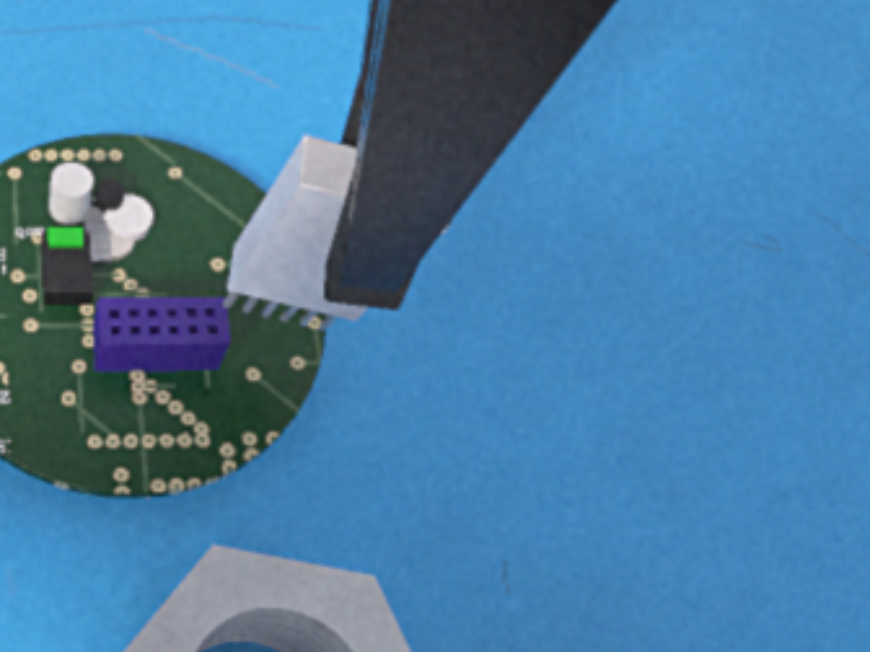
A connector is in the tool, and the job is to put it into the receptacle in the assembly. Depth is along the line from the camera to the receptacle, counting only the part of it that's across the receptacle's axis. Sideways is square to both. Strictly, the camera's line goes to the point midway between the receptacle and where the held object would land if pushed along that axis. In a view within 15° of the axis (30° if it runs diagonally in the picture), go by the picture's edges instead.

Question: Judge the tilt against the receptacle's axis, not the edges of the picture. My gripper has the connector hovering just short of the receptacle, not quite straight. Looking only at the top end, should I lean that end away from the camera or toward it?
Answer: Away from the camera.

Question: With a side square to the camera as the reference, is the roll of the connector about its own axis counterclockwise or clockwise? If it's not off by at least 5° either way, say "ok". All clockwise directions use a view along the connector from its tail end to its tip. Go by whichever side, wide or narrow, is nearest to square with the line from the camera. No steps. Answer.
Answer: counterclockwise

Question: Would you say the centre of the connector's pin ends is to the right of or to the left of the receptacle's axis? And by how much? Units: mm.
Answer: right, 12.9 mm

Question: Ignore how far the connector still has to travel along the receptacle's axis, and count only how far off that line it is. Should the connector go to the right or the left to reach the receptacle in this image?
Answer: The left

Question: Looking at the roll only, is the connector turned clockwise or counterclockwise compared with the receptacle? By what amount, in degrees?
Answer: clockwise, 13°

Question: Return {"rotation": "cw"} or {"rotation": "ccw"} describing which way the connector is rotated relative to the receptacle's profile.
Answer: {"rotation": "cw"}

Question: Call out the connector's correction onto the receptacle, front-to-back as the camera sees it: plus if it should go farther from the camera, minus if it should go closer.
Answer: -5.2 mm

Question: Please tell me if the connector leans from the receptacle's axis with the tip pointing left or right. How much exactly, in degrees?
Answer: left, 7°

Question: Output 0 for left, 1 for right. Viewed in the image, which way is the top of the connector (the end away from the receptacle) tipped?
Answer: 1

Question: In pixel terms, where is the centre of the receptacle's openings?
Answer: [163, 320]

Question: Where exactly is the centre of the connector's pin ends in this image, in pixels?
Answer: [275, 307]

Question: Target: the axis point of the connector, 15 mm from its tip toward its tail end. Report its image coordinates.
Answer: [318, 254]

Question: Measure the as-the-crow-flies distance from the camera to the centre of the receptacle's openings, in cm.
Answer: 14.7 cm

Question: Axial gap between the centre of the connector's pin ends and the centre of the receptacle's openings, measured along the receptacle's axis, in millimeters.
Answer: 4.0 mm

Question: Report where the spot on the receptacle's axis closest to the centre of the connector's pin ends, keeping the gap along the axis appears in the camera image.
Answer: [168, 305]

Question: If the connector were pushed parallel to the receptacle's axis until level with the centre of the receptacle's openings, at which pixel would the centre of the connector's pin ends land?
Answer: [268, 322]
